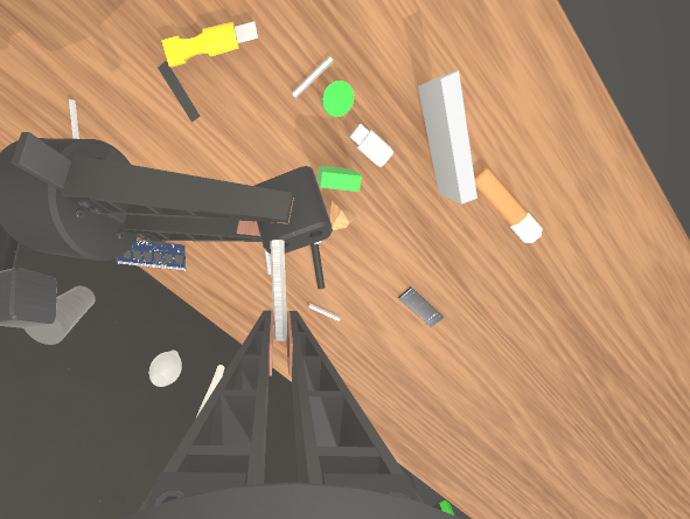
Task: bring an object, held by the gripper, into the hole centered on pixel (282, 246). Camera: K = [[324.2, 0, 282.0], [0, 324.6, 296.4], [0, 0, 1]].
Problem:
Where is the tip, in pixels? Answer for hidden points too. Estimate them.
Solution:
x=277, y=240
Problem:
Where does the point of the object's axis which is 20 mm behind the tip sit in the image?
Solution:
x=278, y=280
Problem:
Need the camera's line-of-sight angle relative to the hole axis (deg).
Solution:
67
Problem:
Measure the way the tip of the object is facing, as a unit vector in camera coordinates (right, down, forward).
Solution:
[-0.04, -1.00, -0.05]
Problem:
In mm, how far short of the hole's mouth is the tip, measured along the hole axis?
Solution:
1.2 mm
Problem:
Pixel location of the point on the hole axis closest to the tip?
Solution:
x=282, y=248
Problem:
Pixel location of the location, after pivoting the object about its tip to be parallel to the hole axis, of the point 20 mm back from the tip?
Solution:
x=287, y=277
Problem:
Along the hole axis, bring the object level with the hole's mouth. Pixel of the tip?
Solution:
x=276, y=238
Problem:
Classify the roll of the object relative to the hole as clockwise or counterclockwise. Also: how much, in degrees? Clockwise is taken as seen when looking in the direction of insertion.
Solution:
Hard to tell from this view: somewhere between 31° clockwise and 7° counterclockwise. A closer look or another angle would help.
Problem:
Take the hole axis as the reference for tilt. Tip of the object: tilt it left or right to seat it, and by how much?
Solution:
Left by 14°
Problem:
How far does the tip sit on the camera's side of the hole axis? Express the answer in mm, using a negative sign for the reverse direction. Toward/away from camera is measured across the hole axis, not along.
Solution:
11.5
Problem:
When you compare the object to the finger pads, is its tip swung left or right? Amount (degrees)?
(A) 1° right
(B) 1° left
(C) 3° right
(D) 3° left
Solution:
D
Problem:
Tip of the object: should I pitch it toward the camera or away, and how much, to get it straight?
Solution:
Away, 17°
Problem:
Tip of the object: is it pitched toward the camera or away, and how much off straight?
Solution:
Toward, 17°
